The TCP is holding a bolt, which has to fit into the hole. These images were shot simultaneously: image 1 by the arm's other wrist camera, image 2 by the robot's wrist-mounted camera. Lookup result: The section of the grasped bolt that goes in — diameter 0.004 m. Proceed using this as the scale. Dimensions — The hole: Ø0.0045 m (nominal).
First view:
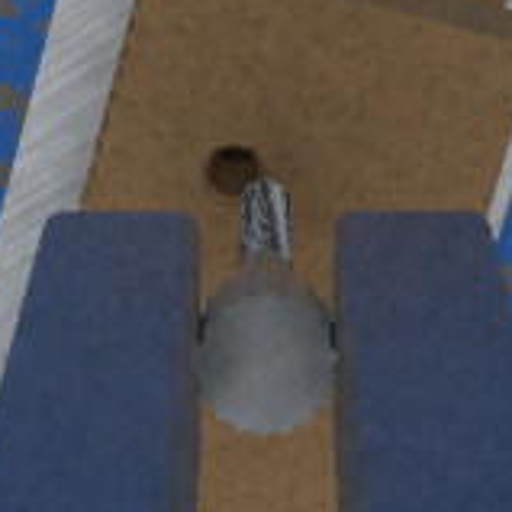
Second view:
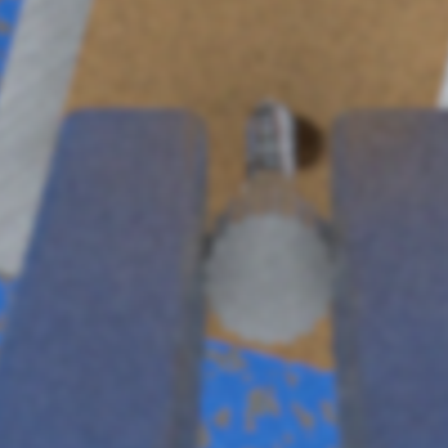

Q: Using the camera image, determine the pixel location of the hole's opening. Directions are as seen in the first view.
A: [234, 175]
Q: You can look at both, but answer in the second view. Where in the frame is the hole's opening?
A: [299, 145]
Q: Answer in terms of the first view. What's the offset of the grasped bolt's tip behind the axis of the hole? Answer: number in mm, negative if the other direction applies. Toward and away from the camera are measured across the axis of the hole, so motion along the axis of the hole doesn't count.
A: +1.9
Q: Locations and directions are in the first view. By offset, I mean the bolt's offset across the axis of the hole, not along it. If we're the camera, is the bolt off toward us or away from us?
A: away from us
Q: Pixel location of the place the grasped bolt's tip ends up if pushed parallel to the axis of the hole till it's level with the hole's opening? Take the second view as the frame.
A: [269, 121]
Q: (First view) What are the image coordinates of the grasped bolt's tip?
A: [266, 201]
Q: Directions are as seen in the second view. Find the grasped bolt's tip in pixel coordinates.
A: [269, 122]
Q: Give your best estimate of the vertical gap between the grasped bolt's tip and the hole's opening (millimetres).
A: 0.4 mm
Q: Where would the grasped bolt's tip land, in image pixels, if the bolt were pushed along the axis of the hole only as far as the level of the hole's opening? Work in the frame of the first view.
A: [266, 199]
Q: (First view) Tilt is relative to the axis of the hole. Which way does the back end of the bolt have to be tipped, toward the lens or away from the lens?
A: Away from the lens
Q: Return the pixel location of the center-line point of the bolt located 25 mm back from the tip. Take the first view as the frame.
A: [266, 360]
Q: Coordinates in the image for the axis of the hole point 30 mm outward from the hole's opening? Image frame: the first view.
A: [214, 430]
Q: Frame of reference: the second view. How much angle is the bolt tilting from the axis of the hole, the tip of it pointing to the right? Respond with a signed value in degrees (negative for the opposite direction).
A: +2
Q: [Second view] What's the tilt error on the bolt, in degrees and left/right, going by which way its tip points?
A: 2° right
